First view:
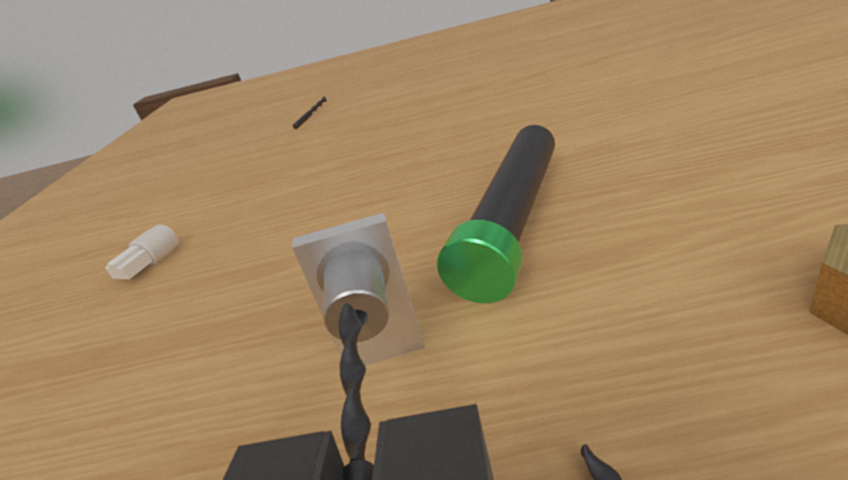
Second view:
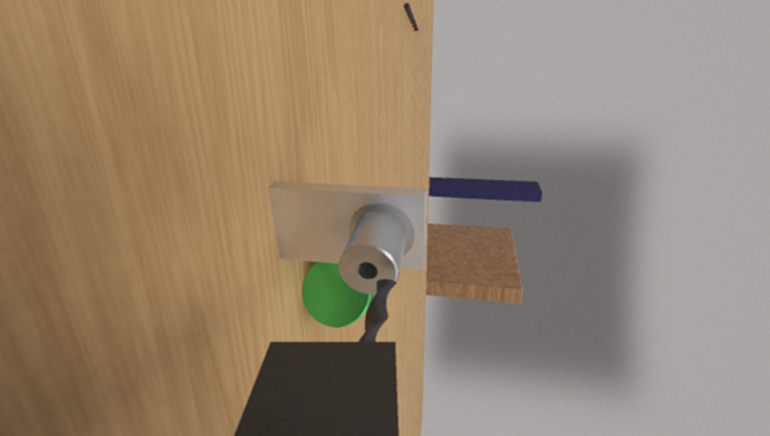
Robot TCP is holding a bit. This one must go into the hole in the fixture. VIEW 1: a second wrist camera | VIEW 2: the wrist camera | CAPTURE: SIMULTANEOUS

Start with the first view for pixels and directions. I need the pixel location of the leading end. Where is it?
(349, 311)
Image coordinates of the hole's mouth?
(356, 318)
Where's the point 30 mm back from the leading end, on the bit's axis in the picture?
(355, 420)
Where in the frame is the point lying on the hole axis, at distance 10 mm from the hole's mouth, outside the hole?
(358, 346)
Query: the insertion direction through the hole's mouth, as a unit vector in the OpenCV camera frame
[-0.17, -0.49, 0.85]
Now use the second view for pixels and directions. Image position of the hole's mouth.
(367, 270)
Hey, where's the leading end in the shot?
(386, 282)
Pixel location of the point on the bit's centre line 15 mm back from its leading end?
(374, 324)
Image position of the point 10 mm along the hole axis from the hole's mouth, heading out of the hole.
(358, 295)
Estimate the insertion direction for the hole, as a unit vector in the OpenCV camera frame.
[0.18, -0.48, 0.86]
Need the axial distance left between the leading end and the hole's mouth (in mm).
4.4 mm
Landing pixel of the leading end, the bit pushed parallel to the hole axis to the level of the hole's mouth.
(389, 272)
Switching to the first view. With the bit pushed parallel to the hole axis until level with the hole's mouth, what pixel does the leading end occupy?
(349, 299)
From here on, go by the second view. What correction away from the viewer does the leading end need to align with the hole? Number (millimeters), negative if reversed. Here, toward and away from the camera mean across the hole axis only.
1.8
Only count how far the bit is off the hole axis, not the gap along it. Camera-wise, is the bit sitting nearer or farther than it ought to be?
nearer
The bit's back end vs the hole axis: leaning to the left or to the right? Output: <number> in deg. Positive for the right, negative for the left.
0
